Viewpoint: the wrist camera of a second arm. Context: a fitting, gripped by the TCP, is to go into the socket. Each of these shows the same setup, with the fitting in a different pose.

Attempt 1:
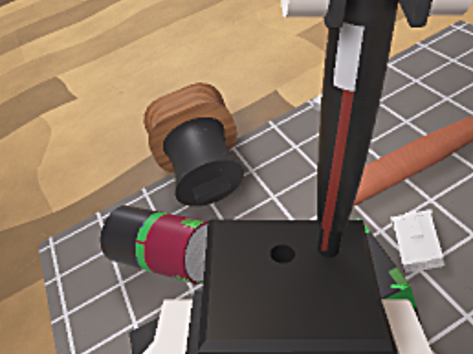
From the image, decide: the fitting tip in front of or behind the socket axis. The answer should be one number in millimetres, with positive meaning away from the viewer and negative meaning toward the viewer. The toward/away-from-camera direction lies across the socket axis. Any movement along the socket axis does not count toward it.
1.8

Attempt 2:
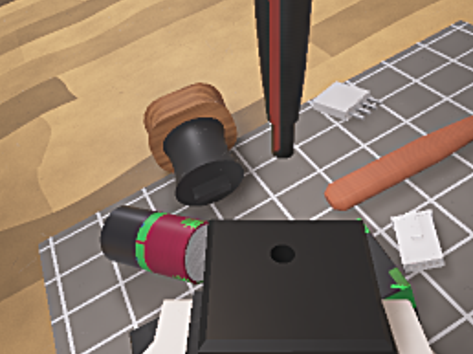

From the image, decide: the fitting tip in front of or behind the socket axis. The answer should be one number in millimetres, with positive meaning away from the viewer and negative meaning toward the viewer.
2.8

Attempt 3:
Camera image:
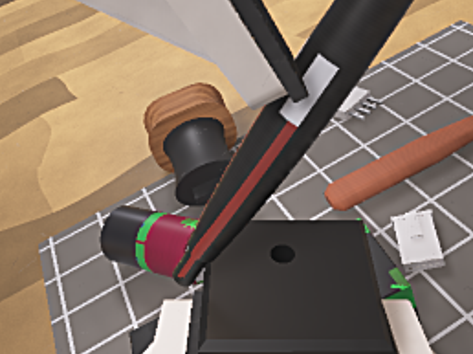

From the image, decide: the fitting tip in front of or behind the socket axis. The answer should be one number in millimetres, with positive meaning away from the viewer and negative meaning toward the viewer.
-6.0

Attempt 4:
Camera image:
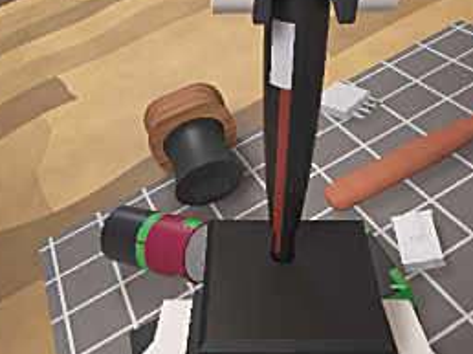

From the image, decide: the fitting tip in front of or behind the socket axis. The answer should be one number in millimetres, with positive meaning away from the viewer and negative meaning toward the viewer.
0.0

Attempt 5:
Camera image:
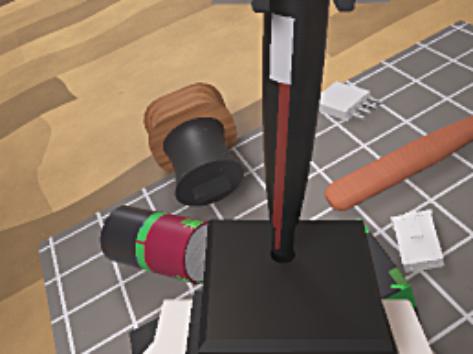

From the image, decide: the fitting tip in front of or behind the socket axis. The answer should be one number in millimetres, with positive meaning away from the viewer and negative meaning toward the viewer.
0.1

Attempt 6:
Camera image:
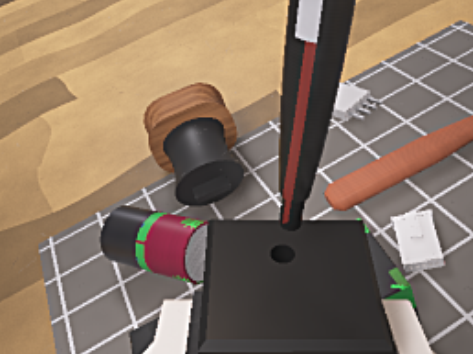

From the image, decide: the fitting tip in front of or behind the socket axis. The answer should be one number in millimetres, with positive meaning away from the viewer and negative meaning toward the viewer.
-0.6
